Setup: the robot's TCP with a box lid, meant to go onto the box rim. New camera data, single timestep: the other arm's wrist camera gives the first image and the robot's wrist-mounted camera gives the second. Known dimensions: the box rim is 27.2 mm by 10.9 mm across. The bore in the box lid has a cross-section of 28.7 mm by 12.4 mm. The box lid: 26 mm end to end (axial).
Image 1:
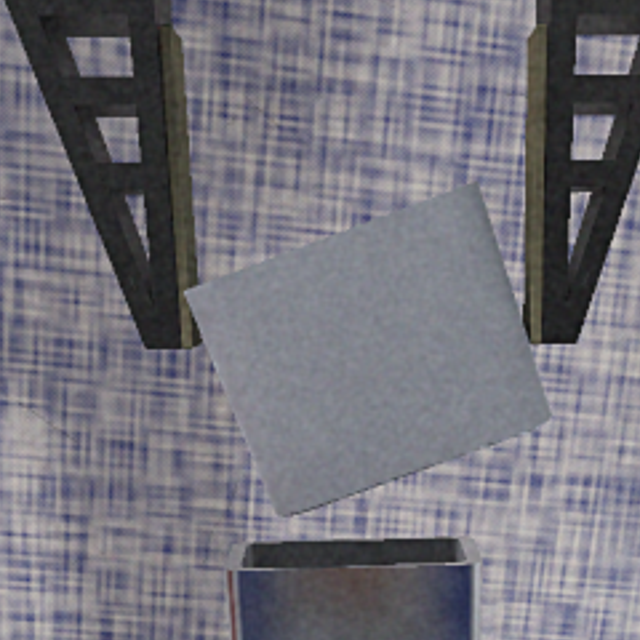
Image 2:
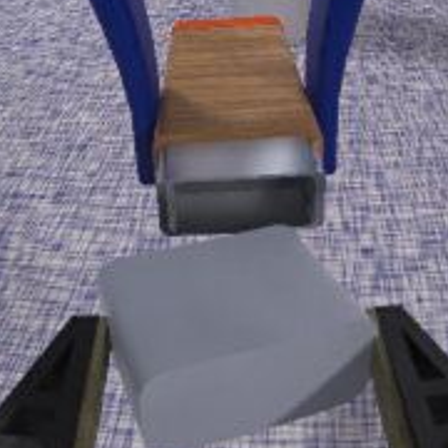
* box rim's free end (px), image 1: [354, 552]
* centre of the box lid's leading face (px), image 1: [412, 458]
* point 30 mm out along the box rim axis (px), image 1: [345, 265]
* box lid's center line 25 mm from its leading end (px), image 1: [333, 243]
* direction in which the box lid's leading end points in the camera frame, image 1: [0.33, 0.89, 0.31]
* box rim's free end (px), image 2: [241, 205]
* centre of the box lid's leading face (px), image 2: [201, 282]
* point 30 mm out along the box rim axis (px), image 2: [251, 323]
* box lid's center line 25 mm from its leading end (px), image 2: [262, 386]
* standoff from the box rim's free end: 8.3 mm
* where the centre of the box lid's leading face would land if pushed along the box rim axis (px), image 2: [201, 253]
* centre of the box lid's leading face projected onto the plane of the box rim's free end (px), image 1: [412, 527]

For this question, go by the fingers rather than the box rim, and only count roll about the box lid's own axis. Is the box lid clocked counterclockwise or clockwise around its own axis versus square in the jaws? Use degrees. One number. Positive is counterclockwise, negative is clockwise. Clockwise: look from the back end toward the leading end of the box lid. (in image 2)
0

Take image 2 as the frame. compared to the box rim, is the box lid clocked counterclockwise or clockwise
clockwise

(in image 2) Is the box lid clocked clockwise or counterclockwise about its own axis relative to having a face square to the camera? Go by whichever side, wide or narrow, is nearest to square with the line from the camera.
clockwise

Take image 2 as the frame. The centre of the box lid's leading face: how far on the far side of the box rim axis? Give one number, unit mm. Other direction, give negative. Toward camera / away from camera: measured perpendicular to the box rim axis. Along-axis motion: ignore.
9.4

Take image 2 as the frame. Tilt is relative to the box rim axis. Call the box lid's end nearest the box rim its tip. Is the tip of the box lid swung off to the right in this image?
No.

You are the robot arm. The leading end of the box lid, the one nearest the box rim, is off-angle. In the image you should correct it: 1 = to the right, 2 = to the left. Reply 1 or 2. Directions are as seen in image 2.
1

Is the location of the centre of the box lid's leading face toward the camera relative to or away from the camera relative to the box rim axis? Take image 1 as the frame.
away

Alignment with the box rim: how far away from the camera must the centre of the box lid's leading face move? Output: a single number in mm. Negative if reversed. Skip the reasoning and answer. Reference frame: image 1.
-9.5
